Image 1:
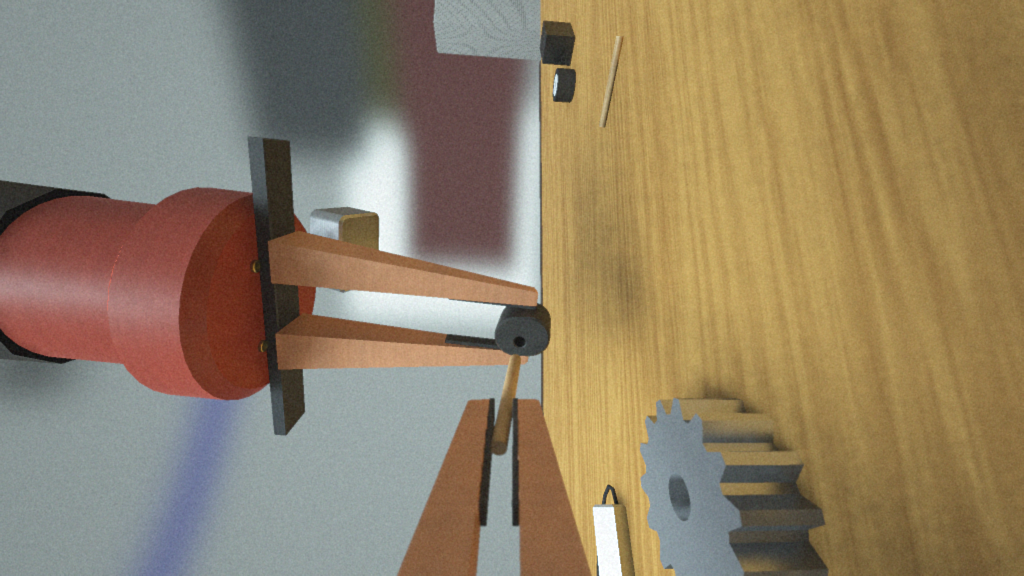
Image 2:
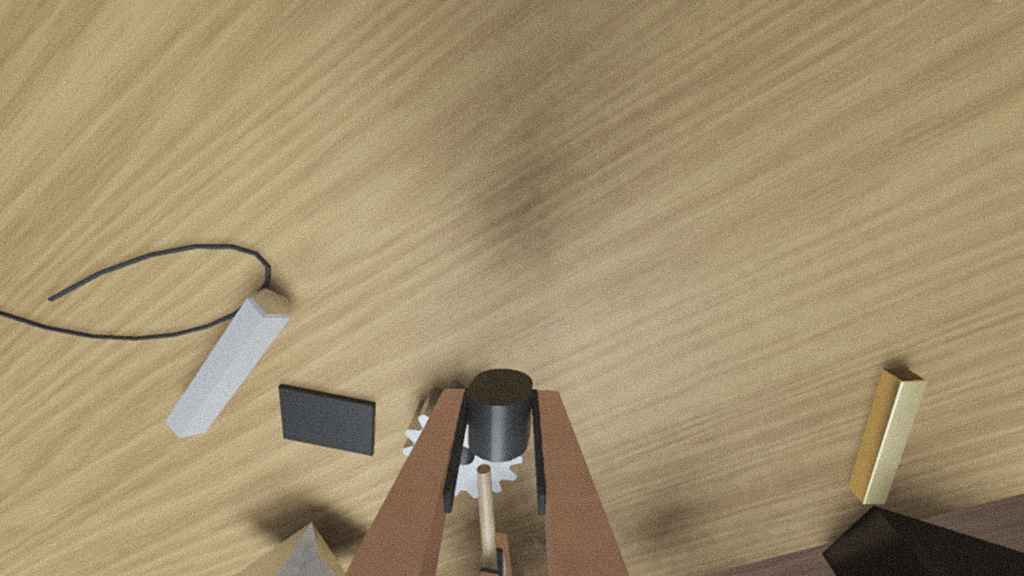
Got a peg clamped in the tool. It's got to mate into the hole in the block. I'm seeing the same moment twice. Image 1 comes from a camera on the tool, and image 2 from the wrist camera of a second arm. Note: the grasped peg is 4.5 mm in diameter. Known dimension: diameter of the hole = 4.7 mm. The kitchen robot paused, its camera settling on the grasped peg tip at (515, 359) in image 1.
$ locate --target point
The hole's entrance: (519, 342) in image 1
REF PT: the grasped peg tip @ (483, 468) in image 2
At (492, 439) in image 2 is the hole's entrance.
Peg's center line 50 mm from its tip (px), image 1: (499, 444)
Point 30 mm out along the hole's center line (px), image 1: (511, 383)
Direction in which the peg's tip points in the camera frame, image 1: [0.09, -0.26, 0.96]
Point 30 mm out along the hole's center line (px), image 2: (490, 523)
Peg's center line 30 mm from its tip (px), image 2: (489, 547)
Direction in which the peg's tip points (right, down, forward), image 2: [-0.04, -0.97, -0.24]
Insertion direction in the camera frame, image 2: [0.03, -0.97, -0.23]
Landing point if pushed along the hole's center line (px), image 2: (484, 440)
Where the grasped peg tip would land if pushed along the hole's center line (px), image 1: (518, 347)

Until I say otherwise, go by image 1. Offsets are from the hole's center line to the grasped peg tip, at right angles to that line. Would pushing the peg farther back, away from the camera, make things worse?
Yes

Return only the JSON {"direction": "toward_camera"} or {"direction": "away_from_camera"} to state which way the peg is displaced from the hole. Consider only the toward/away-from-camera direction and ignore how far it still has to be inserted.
{"direction": "away_from_camera"}

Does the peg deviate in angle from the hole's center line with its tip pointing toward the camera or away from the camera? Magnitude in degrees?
Away, 4 deg

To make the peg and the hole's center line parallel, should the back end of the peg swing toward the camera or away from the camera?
Away
